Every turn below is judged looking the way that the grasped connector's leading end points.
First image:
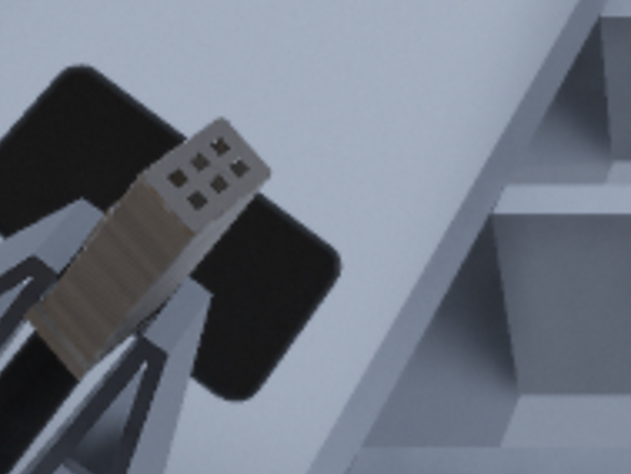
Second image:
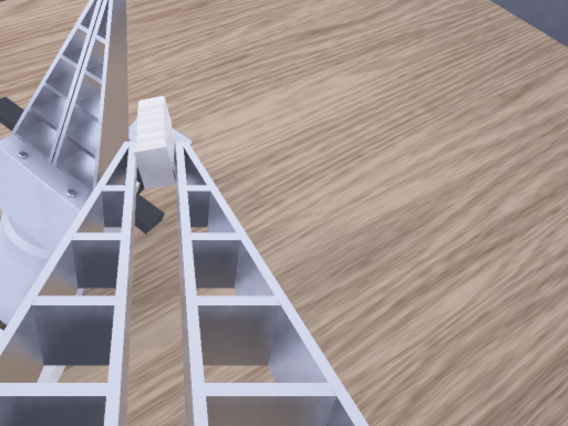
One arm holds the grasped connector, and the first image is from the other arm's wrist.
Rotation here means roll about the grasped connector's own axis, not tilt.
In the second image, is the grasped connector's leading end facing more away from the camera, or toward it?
Away
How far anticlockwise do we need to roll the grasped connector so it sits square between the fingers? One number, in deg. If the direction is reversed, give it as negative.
-13
